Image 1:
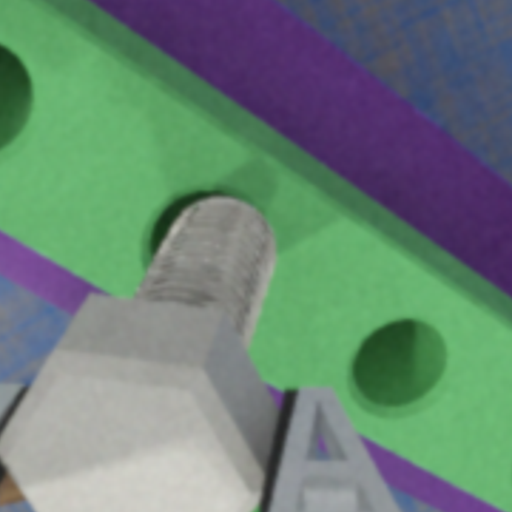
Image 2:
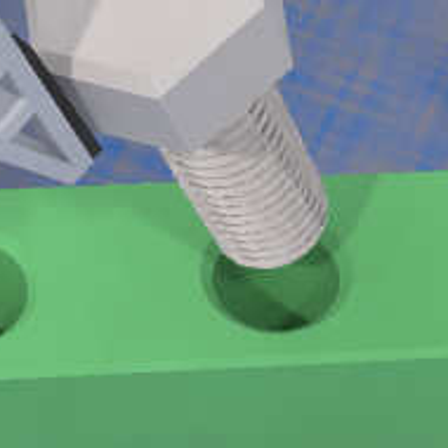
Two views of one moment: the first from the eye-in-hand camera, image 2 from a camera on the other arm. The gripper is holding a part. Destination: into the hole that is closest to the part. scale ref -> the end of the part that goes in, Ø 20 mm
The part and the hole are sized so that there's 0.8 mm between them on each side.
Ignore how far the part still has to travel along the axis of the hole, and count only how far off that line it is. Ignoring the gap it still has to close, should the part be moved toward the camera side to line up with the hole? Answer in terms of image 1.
No
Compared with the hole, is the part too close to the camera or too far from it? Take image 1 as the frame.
Too close
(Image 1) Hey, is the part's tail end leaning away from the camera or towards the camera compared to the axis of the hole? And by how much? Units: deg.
Towards, 7 deg
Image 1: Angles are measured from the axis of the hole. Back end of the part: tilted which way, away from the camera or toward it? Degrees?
Toward the camera, 7°
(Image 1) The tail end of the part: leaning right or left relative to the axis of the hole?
Left
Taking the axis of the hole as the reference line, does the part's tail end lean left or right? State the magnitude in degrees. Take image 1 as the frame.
Left, 19 deg
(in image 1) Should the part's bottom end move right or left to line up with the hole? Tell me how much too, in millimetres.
Left, 3.2 mm
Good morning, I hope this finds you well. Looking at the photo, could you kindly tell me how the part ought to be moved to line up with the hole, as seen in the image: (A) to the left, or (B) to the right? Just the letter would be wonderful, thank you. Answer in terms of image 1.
A
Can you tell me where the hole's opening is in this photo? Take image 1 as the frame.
(206, 246)
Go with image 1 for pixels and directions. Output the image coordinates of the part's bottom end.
(224, 246)
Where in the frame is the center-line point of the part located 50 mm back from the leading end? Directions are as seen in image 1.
(163, 384)
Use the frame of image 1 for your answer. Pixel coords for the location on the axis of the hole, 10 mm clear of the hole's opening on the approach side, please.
(214, 268)
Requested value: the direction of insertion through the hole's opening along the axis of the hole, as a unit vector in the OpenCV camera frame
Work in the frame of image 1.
[-0.38, -0.46, 0.80]
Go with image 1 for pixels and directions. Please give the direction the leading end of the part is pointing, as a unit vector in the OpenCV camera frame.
[-0.04, -0.46, 0.88]
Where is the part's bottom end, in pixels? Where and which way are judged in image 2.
(271, 215)
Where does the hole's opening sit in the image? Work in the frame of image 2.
(276, 271)
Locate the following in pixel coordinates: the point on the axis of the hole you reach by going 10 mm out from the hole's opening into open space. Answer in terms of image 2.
(277, 233)
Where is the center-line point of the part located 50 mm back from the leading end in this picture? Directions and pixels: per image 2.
(185, 59)
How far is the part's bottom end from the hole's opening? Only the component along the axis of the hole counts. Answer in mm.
9.2 mm
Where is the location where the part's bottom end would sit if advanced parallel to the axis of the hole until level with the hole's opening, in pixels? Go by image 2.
(270, 251)
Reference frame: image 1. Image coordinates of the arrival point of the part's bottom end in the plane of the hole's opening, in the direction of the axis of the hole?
(216, 227)
